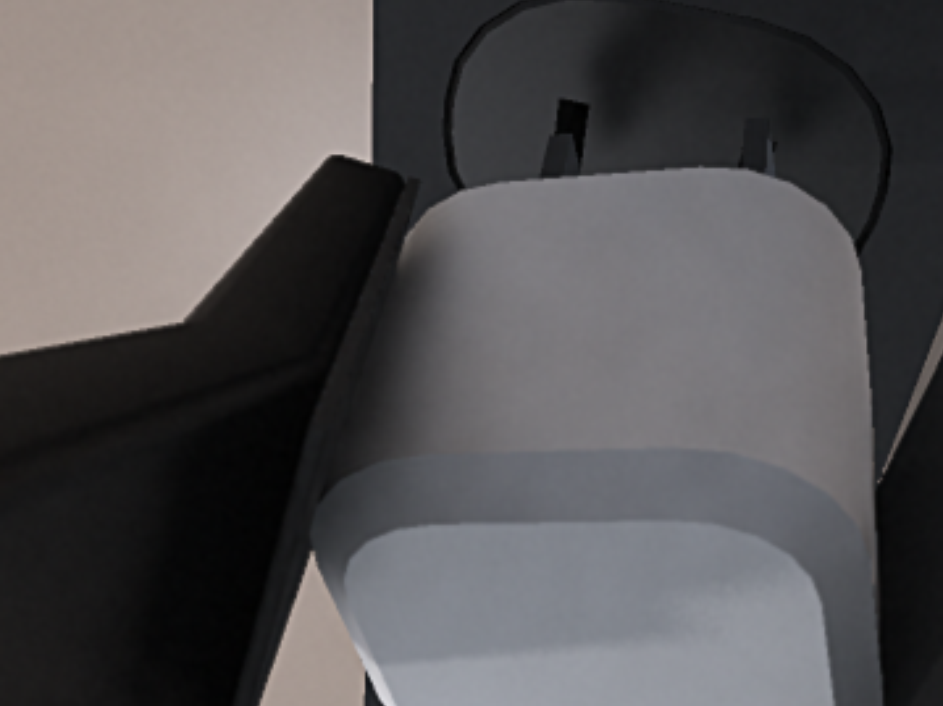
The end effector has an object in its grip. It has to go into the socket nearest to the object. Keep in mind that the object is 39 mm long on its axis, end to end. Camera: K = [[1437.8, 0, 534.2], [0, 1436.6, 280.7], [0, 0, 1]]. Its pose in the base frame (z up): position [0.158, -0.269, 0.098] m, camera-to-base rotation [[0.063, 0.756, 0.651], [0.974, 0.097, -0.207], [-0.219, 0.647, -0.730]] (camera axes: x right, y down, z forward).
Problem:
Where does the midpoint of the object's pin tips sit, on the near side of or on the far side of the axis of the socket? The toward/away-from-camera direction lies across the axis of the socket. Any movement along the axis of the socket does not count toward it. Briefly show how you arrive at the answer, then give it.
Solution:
Leading end at (664, 162), socket at (659, 160)
Gap along the axis ≈ 3.0 mm
Pushed straight in, it lands at (671, 135)
Its miss has a component of 27.0 px to the near side
Scale that way ≈ 11.93 px/mm
Offset = 27.0 / 11.93 = 2.3 mm
So: near side

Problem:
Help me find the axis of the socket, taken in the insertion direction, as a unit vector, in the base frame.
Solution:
[0.00, 0.00, -1.00]

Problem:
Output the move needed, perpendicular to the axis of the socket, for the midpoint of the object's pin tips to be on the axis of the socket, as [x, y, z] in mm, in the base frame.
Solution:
[2.1, -0.8, 0.0]

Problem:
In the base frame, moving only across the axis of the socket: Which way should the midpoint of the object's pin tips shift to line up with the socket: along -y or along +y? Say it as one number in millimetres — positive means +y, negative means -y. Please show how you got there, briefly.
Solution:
Move right ≈ -0.3 mm, along [0.21, 0.98, 0.00]
Move to the far side ≈ 2.3 mm, along [0.98, -0.21, 0.00]
y: -0.3 × 0.98 + 2.3 × -0.21 = -0.8 mm
So: -0.8

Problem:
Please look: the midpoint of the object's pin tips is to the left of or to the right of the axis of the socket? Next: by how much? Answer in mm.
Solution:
right, 0.3 mm

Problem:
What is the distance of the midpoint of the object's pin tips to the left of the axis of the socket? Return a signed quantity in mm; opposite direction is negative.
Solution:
-0.3

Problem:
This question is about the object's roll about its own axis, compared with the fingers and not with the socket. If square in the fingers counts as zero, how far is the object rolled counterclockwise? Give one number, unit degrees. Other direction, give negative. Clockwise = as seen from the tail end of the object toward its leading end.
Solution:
27

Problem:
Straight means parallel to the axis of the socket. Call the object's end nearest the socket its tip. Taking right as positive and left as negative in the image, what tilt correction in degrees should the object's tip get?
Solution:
4°

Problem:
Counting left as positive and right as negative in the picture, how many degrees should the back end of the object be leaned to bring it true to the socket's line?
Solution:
4°

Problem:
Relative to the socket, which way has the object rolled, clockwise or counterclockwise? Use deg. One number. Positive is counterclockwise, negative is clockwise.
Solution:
17

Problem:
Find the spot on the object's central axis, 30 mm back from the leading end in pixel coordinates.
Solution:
(617, 518)

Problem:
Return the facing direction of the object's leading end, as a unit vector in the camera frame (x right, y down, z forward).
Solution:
[0.15, -0.66, 0.74]

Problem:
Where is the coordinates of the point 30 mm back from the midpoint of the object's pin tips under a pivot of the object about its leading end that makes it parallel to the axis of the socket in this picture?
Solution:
(573, 510)
